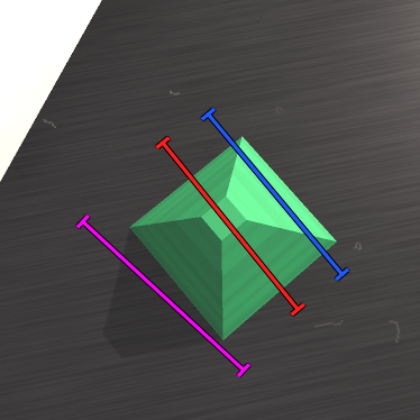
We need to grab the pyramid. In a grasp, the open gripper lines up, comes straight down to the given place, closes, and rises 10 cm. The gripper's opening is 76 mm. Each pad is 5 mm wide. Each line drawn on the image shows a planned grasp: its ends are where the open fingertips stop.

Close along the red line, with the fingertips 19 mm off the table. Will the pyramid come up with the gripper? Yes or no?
No
